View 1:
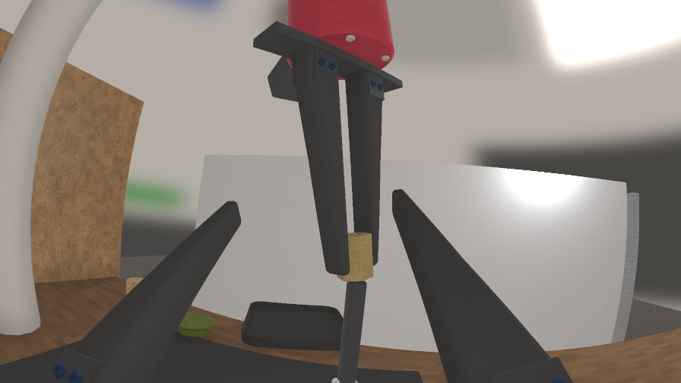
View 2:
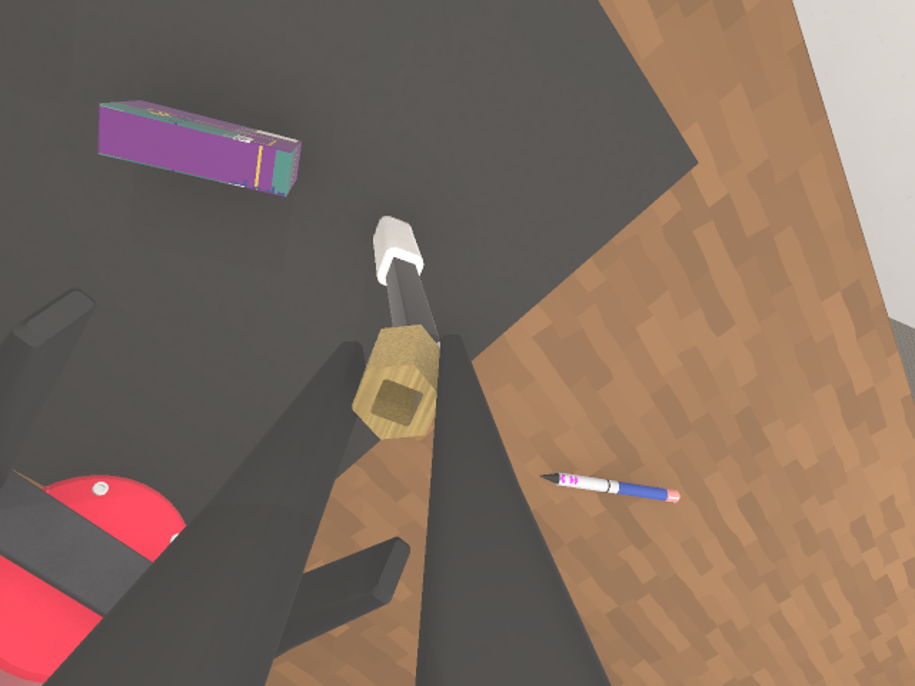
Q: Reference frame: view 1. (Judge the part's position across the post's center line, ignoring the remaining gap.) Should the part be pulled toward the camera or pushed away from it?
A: pushed
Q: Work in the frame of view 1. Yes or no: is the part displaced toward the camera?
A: Yes
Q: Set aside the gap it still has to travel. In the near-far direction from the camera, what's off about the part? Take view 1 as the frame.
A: It's too near the camera.
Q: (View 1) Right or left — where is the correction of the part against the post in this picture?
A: Right
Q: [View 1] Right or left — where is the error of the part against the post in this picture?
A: Left
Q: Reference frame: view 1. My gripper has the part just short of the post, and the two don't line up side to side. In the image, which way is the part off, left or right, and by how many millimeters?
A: Left, 1.2 mm
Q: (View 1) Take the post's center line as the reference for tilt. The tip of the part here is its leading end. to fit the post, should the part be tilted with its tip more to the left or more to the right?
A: left
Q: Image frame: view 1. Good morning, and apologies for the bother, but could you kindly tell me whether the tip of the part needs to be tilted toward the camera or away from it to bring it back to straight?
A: Toward
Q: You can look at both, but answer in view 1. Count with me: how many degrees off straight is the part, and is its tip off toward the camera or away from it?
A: 5.5 degrees, away from the camera.
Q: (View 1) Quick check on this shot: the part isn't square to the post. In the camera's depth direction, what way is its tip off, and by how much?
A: Away from the camera, 5.5°
